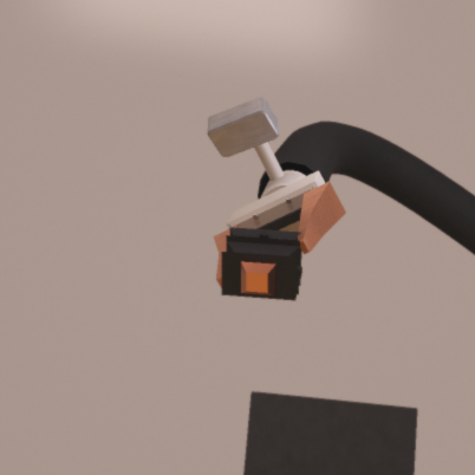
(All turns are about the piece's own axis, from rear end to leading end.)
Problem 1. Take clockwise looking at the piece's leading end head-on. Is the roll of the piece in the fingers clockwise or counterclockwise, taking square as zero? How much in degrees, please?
Clockwise, 30°
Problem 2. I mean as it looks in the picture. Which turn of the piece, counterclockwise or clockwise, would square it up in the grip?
Counterclockwise
